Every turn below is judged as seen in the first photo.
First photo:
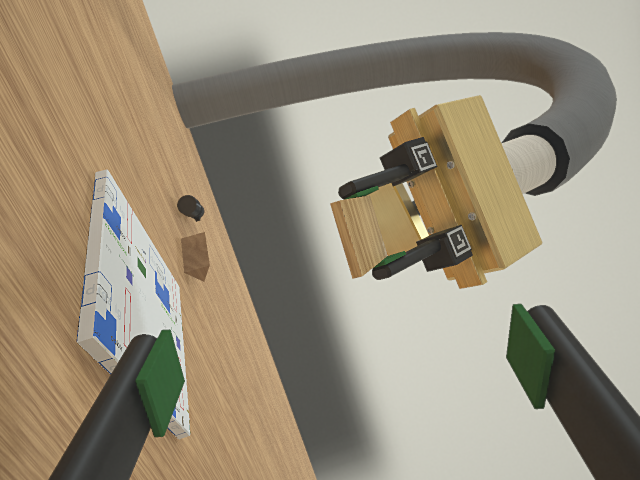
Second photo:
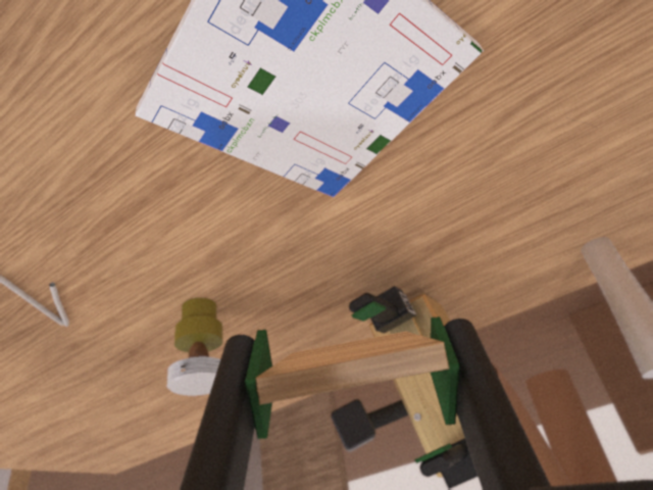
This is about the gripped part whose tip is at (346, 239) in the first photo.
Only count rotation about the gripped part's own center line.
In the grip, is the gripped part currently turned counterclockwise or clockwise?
Clockwise
